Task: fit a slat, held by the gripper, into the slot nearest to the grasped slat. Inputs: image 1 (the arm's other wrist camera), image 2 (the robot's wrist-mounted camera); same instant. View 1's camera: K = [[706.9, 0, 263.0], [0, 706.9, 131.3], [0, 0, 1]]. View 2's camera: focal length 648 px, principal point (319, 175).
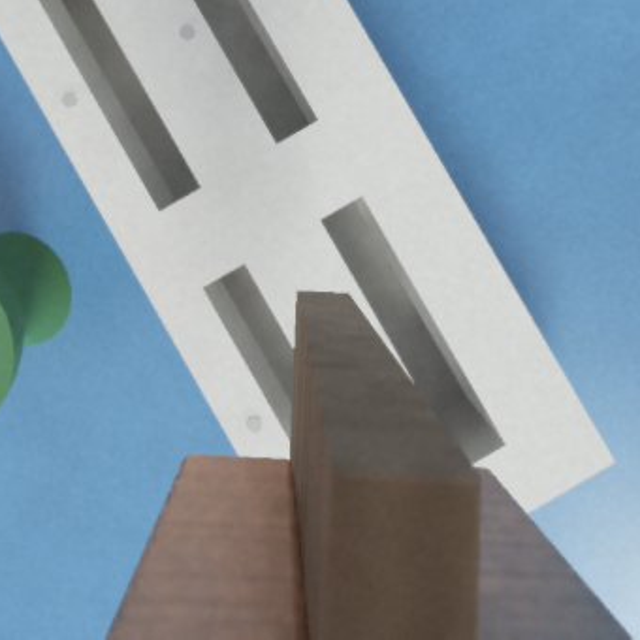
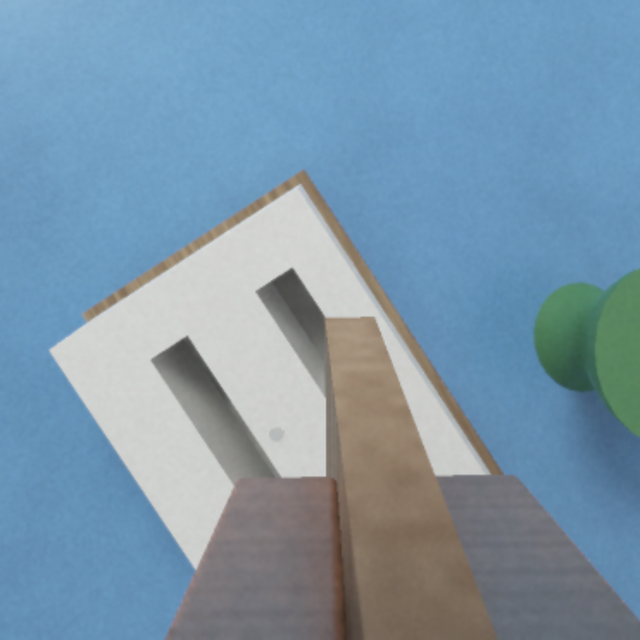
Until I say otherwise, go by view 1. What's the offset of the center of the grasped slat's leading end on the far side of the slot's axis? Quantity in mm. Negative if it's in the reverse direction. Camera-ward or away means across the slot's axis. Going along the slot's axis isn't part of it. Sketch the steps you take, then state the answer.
View 1: leading end at (314, 485), slot at (294, 400)
View 2: leading end at (350, 488), slot at (345, 388)
Let g be the gap along the axis, d the offset away from view 1's camera, and s the offset to the right in view 1
s ≈ 1.0 mm
In view 1 it looks 7.5 mm out along the axis: 0.33 g + 0.94 d - 0.01 s = 7.5
In view 2 it looks 9.5 mm out along the axis: 0.33 g - 0.94 d + 0.04 s = 9.5
Solving: g = 25.7 mm, d = -1.0 mm
Answer: -1.0
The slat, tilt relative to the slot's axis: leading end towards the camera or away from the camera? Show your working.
If it were straight, the slat would be seen about 25° from end-on
It's seen about 22° from end-on
Its tail end leans 25 - 22 = 3° towards the camera, so its leading end points away from the camera
Answer: Away
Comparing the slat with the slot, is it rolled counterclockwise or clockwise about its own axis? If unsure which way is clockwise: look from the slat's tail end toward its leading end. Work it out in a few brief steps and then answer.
Across its leading end, its midline runs from (288, 484) to (341, 487)
Matched to the slot, that would run from (291, 499) to (337, 472)
So it's rolled about 33° clockwise
Answer: Clockwise
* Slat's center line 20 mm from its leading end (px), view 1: (331, 615)
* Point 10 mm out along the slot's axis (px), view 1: (298, 431)
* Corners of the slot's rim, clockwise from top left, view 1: (202, 287), (244, 263), (387, 513), (345, 538)
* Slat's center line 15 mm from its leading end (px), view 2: (365, 597)
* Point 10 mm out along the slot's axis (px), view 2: (349, 416)
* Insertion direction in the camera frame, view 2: [-0.01, -0.02, 1.00]
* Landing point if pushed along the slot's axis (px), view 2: (340, 396)
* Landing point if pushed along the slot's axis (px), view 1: (301, 391)
